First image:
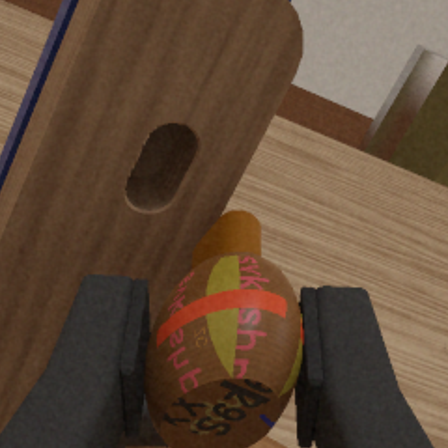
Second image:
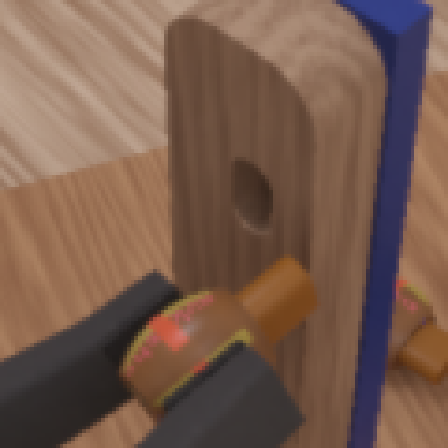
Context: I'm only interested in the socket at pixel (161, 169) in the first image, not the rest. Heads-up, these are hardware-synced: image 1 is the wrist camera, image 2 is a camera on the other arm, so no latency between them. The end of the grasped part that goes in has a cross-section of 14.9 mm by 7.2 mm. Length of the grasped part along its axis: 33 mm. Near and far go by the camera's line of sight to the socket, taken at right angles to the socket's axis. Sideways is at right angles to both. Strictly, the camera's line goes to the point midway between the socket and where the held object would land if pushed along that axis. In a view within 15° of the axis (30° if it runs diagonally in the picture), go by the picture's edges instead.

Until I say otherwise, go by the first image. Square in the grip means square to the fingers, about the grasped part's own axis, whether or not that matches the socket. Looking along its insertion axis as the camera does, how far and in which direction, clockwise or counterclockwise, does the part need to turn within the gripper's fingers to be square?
It needs to turn 30° counterclockwise in the fingers.
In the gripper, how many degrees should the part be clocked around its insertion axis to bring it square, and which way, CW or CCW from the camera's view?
30° CCW
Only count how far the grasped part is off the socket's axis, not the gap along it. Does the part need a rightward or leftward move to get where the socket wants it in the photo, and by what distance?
Leftward, 5 mm
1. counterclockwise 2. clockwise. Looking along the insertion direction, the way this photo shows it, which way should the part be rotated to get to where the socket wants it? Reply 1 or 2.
1
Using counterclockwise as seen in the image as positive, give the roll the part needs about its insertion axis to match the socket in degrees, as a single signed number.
4
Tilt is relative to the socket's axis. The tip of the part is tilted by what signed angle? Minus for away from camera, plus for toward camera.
+5°
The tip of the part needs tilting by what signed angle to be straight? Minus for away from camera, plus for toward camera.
-5°
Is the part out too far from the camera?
Yes
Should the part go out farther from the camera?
No
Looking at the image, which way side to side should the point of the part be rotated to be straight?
Left
